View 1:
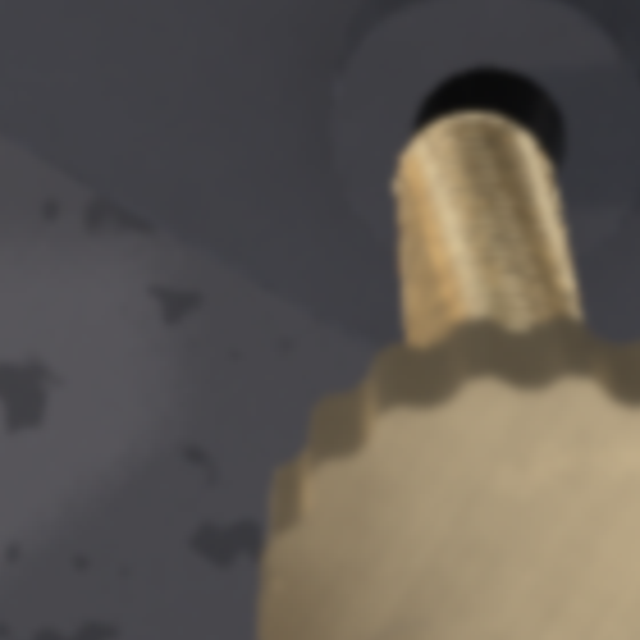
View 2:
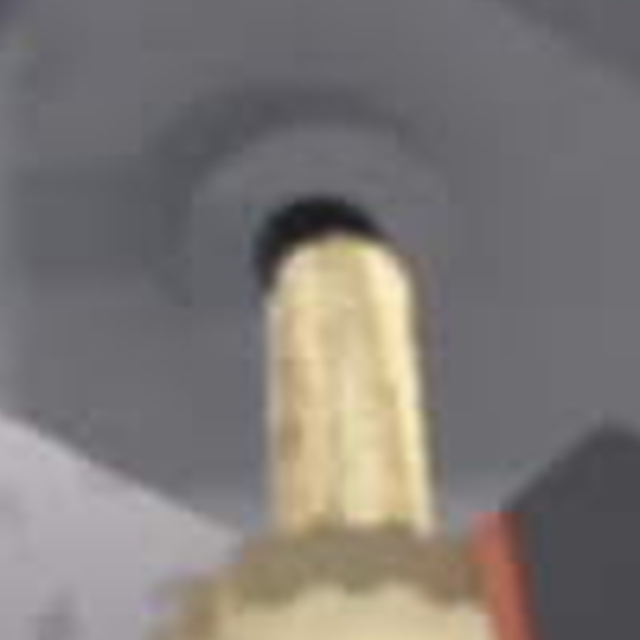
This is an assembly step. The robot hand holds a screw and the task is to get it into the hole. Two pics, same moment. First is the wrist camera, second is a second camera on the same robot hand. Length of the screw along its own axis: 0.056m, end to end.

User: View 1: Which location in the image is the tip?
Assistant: x=474, y=183
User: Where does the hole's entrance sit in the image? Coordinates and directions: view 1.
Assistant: x=489, y=138
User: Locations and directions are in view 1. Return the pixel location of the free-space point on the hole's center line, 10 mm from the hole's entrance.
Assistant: x=490, y=198
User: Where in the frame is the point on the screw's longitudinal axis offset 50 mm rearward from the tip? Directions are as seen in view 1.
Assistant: x=527, y=571
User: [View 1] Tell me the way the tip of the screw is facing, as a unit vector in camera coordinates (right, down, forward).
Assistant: [0.10, -0.19, 0.98]
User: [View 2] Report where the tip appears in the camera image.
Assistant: x=339, y=296
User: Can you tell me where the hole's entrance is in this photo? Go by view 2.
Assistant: x=319, y=255
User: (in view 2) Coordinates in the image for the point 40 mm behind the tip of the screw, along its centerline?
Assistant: x=351, y=604
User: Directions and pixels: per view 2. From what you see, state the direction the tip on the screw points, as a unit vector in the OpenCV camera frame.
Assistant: [0.14, -0.33, 0.93]
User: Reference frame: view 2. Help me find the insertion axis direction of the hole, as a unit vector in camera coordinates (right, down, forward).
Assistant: [0.09, -0.29, 0.95]
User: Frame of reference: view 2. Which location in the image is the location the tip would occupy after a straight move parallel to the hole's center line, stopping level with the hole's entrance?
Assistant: x=332, y=255
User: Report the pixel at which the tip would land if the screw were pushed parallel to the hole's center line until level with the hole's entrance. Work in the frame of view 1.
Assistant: x=474, y=138
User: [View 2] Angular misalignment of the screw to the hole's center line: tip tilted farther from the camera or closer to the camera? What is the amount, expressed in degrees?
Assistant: closer, 2 degrees
